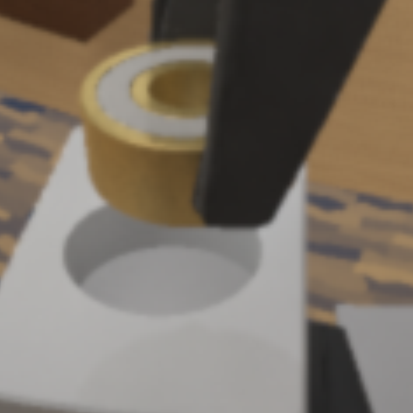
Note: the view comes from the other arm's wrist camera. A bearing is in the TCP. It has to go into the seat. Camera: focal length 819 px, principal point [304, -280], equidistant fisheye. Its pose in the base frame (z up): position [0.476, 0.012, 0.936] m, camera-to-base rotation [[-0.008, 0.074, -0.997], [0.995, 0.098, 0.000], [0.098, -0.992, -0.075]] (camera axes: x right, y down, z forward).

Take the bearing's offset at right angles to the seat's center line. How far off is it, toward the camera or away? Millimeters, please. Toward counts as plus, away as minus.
+2.7 mm
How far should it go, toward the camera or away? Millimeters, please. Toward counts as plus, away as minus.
-2.7 mm
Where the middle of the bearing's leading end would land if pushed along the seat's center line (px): [201, 262]
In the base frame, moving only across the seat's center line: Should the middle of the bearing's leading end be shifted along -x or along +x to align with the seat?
-x
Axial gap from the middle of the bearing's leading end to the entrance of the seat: 13.4 mm
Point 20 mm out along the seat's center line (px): [147, 94]
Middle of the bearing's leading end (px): [194, 163]
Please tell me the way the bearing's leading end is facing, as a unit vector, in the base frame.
[0.00, 0.10, -1.00]
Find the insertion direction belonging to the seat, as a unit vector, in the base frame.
[0.00, 0.10, -1.00]
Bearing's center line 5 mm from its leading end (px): [191, 121]
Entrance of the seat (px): [162, 249]
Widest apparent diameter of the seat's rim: 199 px
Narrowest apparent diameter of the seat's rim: 123 px
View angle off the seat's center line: 49.1°
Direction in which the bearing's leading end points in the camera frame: [0.00, 1.00, 0.08]
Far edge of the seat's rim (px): [158, 192]
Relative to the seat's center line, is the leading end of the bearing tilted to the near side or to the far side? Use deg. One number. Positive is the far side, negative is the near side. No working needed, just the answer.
0.2
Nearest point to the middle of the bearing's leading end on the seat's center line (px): [152, 150]
